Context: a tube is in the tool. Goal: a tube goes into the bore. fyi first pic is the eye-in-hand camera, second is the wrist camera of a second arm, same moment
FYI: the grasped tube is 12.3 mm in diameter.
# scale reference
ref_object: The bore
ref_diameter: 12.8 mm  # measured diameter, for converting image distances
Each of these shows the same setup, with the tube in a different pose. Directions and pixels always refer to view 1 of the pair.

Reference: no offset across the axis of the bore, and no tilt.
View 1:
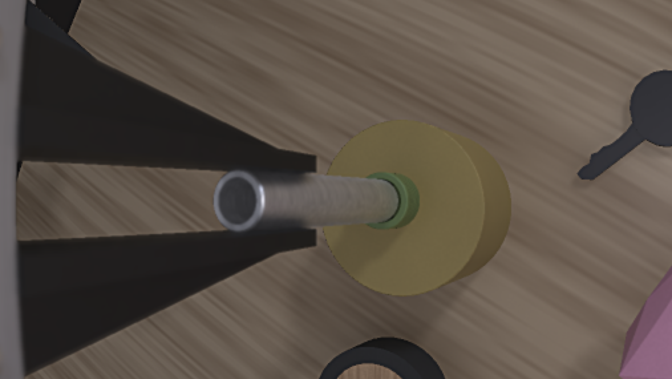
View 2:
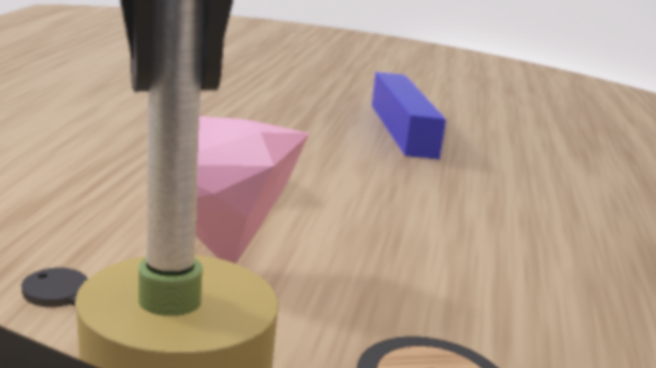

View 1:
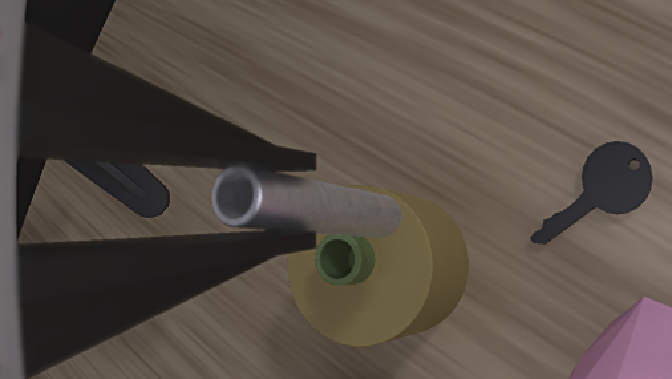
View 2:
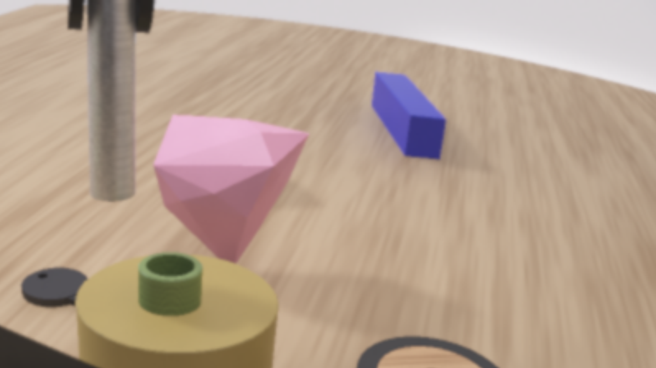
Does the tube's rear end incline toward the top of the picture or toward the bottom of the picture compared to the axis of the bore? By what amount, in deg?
0.0°
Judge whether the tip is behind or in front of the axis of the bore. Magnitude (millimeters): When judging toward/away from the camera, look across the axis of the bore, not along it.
in front, 21 mm
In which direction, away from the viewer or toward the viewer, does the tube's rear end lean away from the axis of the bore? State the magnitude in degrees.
toward, 0.2°
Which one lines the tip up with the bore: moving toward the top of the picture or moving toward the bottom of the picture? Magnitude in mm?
down, 14 mm
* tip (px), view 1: [381, 216]

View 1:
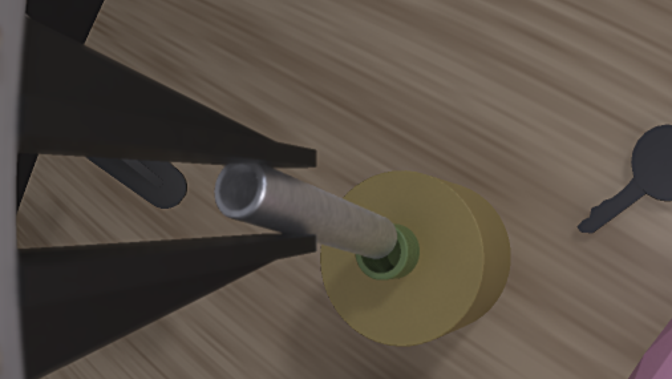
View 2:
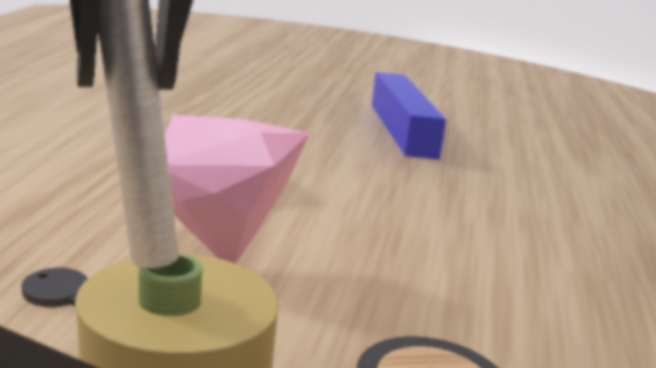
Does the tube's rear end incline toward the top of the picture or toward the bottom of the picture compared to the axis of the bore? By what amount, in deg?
up, 7.2°
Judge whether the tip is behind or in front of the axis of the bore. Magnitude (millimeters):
0 mm
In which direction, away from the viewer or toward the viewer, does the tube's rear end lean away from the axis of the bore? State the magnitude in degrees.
toward, 0.2°
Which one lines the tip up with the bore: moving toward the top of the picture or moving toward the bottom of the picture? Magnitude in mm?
down, 4 mm
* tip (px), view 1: [377, 237]

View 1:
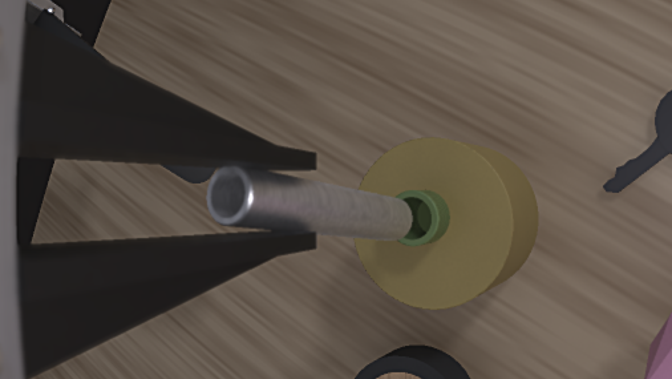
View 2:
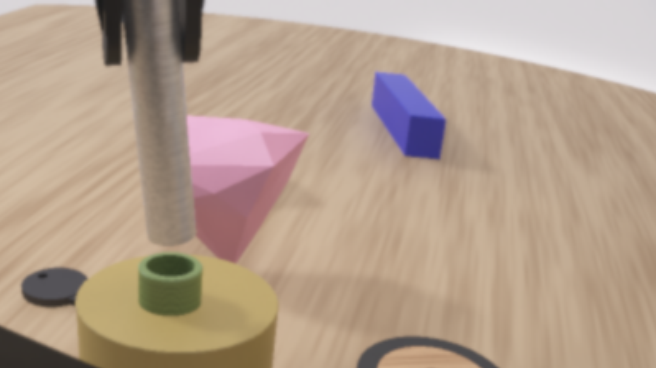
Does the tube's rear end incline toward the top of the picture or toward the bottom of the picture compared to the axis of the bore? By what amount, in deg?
up, 6.9°
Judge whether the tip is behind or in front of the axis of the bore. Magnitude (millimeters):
behind, 2 mm
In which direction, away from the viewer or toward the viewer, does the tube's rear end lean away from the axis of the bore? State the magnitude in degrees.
away, 3.2°
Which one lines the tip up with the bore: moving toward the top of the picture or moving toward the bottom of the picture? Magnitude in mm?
0 mm
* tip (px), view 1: [392, 219]
